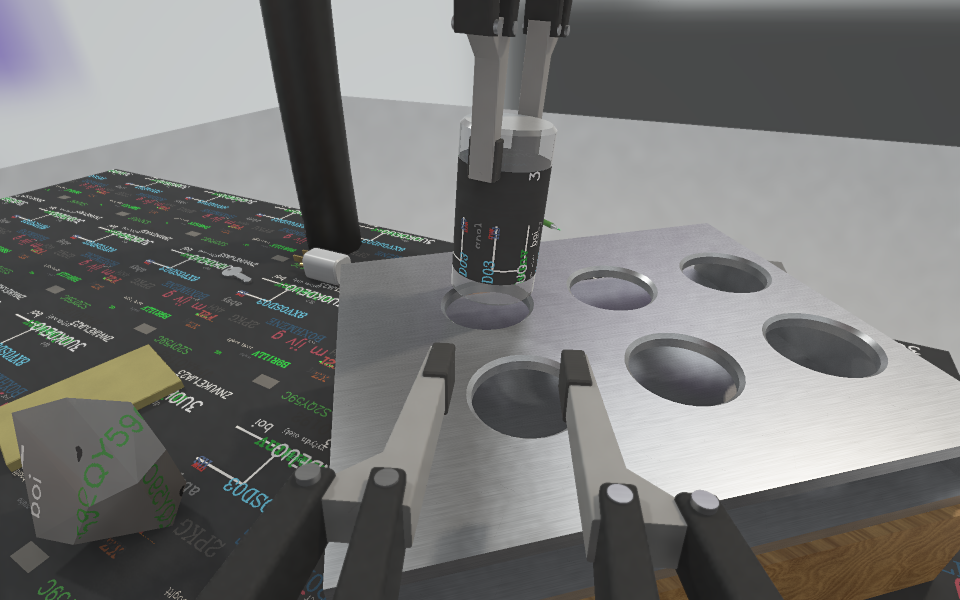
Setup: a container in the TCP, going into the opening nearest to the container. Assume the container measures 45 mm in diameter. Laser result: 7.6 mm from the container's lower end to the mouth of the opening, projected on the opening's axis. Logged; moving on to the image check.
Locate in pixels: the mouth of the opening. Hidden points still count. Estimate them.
[487, 302]
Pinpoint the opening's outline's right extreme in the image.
[530, 302]
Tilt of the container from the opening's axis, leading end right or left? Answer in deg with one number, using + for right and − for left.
-6
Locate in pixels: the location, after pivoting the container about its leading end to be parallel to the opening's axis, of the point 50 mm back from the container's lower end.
[491, 198]
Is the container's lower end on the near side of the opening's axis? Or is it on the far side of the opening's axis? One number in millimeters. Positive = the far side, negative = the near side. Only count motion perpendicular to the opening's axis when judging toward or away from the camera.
5
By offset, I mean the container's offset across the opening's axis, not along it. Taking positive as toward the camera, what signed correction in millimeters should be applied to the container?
+5 mm
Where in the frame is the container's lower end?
[492, 286]
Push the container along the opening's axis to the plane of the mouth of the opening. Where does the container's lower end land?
[492, 297]
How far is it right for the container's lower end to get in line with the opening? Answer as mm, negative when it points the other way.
-3
